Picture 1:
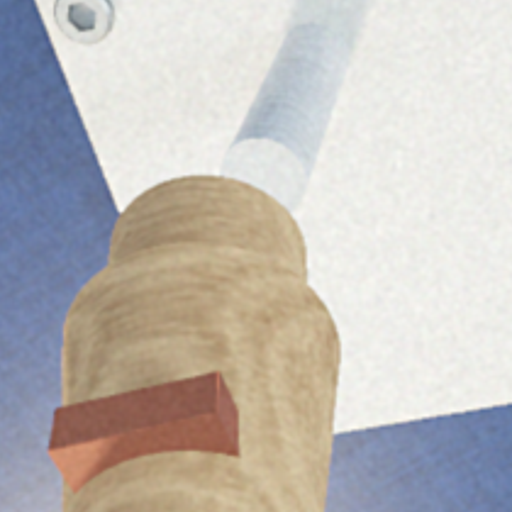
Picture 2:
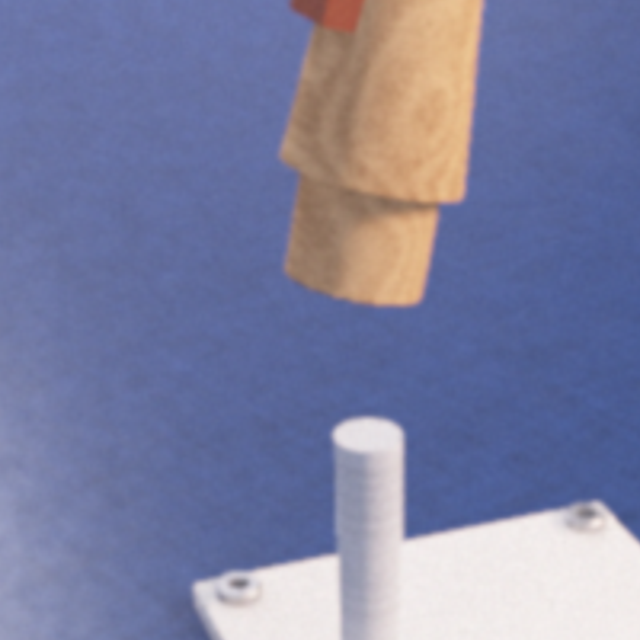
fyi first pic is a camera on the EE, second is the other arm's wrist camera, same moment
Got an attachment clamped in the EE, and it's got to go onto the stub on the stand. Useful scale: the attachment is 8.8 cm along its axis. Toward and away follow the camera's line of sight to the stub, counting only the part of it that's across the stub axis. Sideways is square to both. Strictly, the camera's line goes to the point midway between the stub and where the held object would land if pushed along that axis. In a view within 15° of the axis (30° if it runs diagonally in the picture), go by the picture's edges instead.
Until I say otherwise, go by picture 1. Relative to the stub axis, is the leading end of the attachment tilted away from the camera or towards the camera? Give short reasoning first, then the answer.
Leading end at (210, 253)
20 mm back along its center line: (201, 415)
If it were straight, that would be at (157, 371)
The difference has a component of 27.4 px away from the camera
At about 11.33 px/mm, that's 27.4 / 11.33 = 2.4 mm
Its rear end leans asin(2.4 / 20) = 7° that way, so its leading end points towards the camera
Final answer: towards
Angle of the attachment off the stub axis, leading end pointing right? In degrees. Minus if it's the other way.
-12
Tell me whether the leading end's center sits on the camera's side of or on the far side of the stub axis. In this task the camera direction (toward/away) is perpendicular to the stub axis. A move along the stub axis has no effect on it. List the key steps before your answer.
Picture 1: leading end at (210, 253), stub at (262, 179)
Picture 2: leading end at (353, 284), stub at (368, 435)
Let g be the gap along the axis, d the offset away from picture 1's camera, and s the offset to the right in picture 1
s ≈ -1.6 mm
In picture 1 it looks 7.5 mm out along the axis: 0.41 g + 0.91 d + 0.01 s = 7.5
In picture 2 it looks 17.6 mm out along the axis: 0.88 g - 0.15 d + 0.45 s = 17.6
Solving: g = 20.6 mm, d = -1.0 mm
Final answer: camera's side
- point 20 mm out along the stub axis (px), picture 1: (225, 269)
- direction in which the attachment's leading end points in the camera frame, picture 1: [-0.13, -0.71, 0.69]
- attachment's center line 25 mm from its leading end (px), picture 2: (391, 67)
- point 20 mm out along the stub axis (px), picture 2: (367, 286)
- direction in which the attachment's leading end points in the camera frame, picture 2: [-0.23, 0.89, 0.40]
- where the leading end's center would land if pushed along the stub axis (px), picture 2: (355, 439)
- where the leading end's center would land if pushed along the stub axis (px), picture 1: (251, 162)
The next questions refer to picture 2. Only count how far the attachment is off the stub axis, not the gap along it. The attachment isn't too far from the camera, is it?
No, it isn't.
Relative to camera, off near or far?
Near
